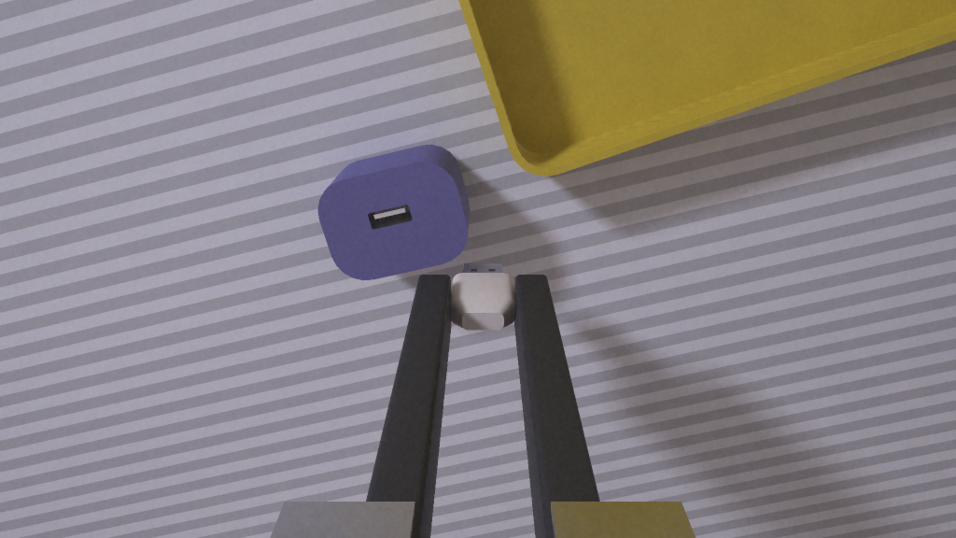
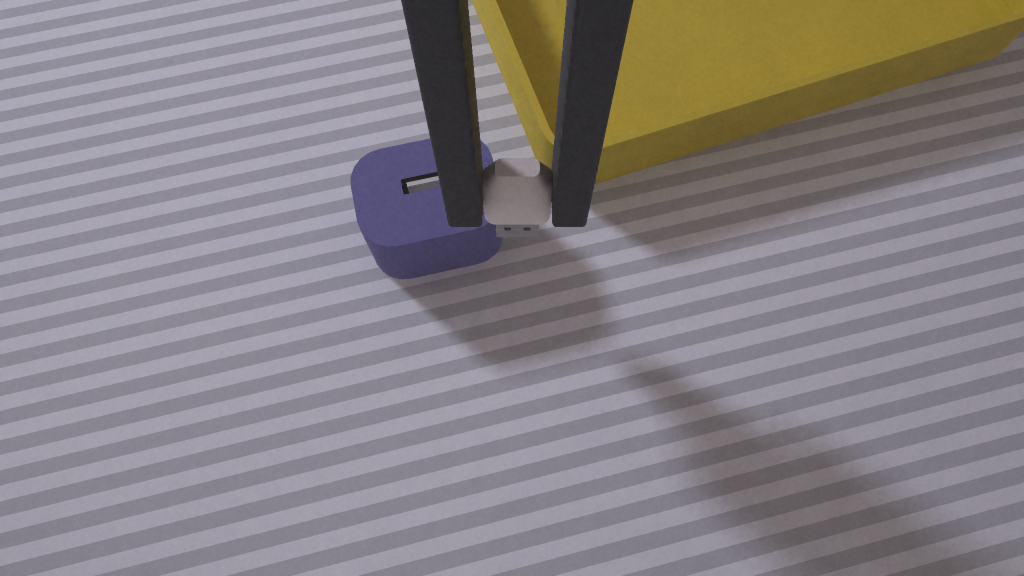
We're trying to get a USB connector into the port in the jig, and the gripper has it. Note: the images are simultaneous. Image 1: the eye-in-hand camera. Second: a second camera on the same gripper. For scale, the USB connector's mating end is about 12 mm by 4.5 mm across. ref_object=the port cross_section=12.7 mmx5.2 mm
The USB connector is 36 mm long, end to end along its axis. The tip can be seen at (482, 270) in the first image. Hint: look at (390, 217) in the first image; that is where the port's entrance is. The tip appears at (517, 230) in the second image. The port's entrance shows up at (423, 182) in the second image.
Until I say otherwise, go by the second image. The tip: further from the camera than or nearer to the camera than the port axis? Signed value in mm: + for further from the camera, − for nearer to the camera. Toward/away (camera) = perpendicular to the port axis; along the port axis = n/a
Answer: -20.1
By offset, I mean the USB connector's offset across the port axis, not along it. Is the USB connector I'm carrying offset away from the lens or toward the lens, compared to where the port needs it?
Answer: It's offset toward the lens.
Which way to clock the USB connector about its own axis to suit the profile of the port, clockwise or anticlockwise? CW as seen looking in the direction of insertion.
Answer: anticlockwise
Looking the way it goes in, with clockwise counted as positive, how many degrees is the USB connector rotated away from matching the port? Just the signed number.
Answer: +13
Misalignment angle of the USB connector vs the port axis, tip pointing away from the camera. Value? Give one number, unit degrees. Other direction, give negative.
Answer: 0
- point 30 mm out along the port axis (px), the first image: (375, 250)
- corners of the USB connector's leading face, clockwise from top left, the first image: (463, 263), (502, 263), (502, 277), (463, 277)
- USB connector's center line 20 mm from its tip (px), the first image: (482, 296)
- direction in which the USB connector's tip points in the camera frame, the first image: [0.00, -0.35, 0.94]
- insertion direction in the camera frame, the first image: [0.00, -0.35, 0.94]
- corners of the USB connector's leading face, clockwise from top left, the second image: (496, 222), (538, 222), (538, 237), (496, 237)
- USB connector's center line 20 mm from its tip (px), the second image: (517, 198)
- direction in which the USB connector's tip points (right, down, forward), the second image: [0.00, 0.34, 0.94]
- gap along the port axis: 2.1 mm
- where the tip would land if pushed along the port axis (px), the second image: (517, 233)
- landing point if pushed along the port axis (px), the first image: (482, 267)
